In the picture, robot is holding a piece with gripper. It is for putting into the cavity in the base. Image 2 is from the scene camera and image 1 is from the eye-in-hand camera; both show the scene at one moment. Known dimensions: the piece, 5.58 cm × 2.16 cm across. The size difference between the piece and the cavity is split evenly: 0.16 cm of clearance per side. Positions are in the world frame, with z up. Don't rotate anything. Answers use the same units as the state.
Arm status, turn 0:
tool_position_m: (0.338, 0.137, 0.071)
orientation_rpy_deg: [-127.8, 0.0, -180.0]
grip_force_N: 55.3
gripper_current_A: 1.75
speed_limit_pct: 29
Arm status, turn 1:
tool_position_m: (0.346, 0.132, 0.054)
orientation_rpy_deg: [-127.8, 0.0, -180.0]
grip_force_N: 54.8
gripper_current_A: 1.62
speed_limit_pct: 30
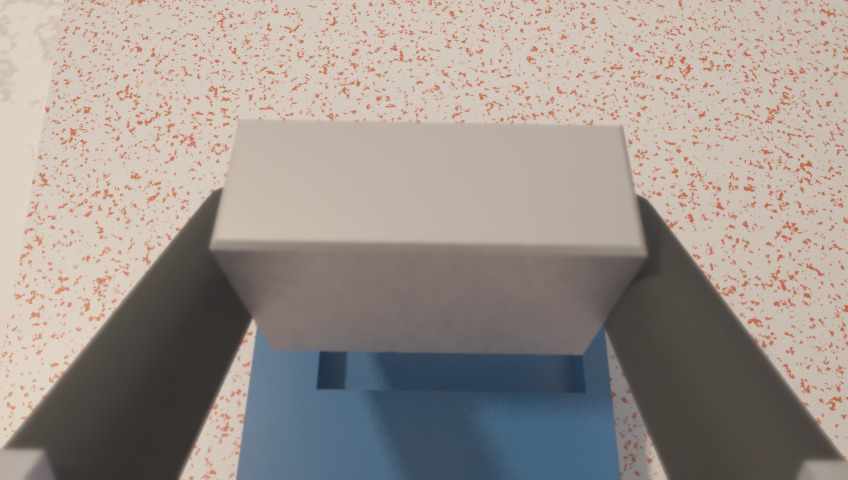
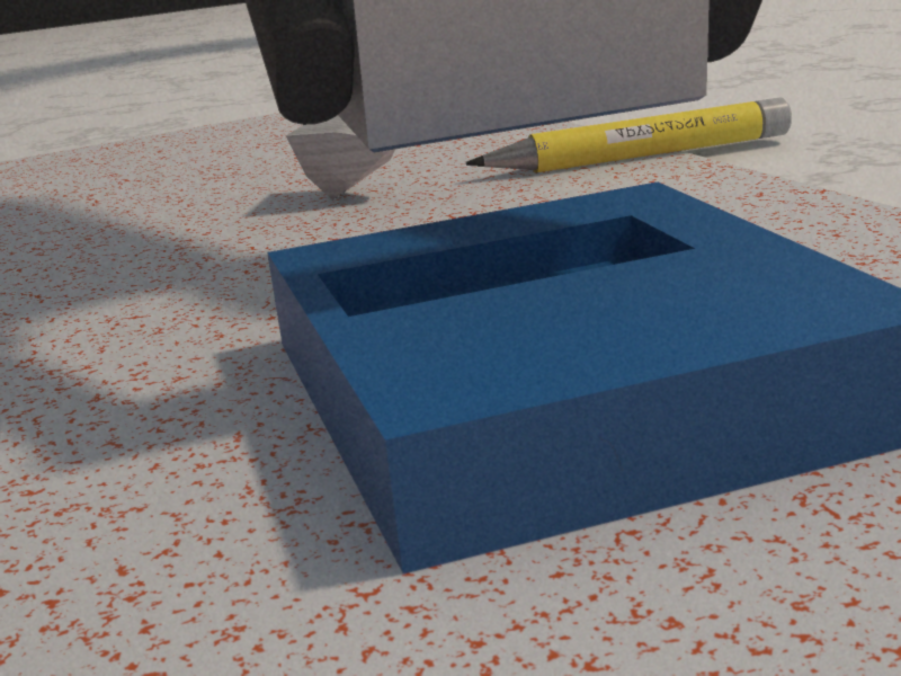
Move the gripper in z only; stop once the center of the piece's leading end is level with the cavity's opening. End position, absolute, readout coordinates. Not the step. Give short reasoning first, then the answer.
Now at (0.346, 0.132, 0.054)
Move by (0.000, 0.000, -0.025)
x: 0.346 + 0.000 = 0.346
y: 0.132 + 0.000 = 0.132
z: 0.054 - 0.025 = 0.029
Final answer: (0.346, 0.132, 0.029)
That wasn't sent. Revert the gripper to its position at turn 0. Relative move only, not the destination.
(-0.008, 0.005, 0.017)
